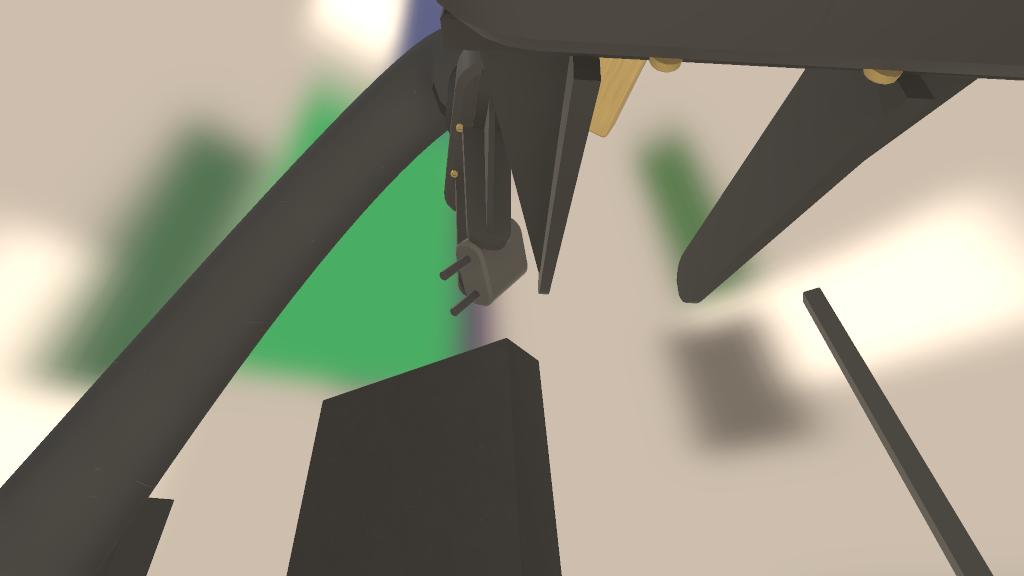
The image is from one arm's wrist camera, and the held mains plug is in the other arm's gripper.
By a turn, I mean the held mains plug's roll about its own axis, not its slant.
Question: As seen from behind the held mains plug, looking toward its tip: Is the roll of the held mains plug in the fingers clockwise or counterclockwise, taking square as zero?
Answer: clockwise
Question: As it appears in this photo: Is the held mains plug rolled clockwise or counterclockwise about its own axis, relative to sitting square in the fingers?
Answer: counterclockwise
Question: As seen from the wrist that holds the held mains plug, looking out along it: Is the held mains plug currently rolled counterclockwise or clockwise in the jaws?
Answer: clockwise
